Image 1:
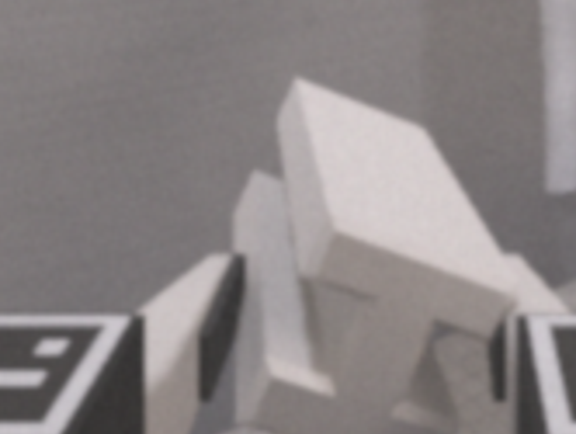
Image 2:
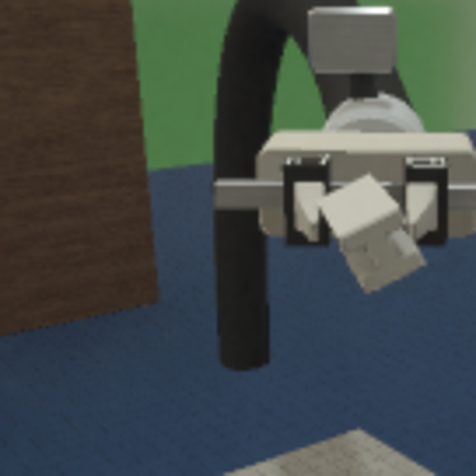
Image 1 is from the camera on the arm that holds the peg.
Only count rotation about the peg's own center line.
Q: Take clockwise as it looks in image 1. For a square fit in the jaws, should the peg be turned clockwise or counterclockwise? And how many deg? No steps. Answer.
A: Counterclockwise, 25°
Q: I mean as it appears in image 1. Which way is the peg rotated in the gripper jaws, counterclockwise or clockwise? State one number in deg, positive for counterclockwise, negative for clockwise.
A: -25
